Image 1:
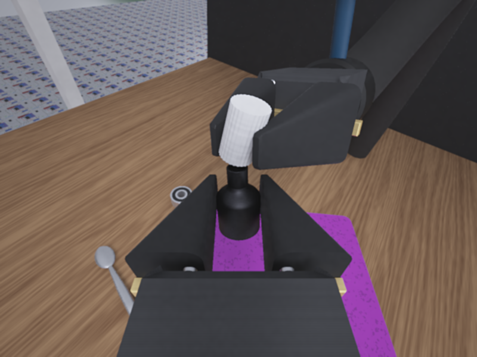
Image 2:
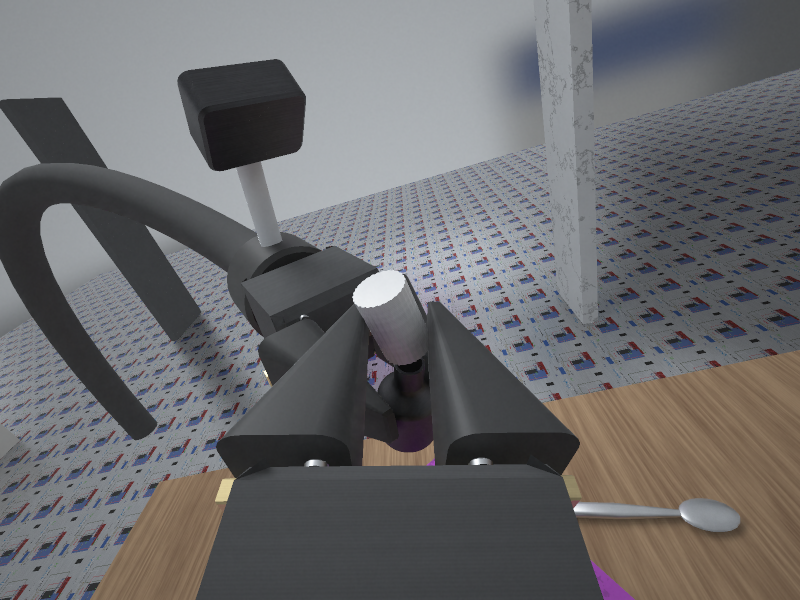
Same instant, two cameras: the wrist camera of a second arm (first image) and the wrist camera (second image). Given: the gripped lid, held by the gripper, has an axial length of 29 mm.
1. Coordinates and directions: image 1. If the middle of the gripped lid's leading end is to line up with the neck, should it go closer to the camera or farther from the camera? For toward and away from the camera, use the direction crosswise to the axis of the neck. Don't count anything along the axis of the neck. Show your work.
Image 1: leading end at [236, 154], neck at [237, 167]
Image 2: leading end at [407, 345], neck at [409, 362]
Let g be the gap along the axis, d the offset away from image 1's camera, and s the offset to the right in image 1
s ≈ -0.1 mm
In image 1 it looks 6.5 mm out along the axis: 0.88 g + 0.47 d = 6.5
In image 2 it looks 6.3 mm out along the axis: 0.66 g - 0.57 d - 0.49 s = 6.3
Solving: g = 8.2 mm, d = -1.5 mm
Answer: Farther

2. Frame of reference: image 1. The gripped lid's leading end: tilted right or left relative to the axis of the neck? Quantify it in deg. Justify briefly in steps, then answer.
Leading end at [236, 154]
20 mm back along its center line: [246, 121]
If it were straight, that would be at [234, 116]
The difference has a component of 11.0 px right
At about 2.11 px/mm, that's 11.0 / 2.11 = 5.2 mm
Its tail end leans asin(5.2 / 20) = 15° that way, so its leading end points left
Answer: 15° left

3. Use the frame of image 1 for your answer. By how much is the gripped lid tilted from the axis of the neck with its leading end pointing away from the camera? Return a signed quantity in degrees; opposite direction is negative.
13
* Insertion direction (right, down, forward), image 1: [0.03, 0.86, 0.52]
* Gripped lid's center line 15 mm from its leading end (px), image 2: [393, 317]
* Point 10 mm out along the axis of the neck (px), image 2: [409, 344]
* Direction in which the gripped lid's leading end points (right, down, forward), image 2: [0.34, 0.73, 0.59]
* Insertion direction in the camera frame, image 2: [0.00, 0.77, 0.64]
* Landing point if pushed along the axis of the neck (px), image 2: [407, 360]
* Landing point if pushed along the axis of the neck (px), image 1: [236, 168]

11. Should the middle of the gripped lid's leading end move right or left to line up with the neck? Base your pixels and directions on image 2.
Right

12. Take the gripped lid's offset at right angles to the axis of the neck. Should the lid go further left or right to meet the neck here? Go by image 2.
right
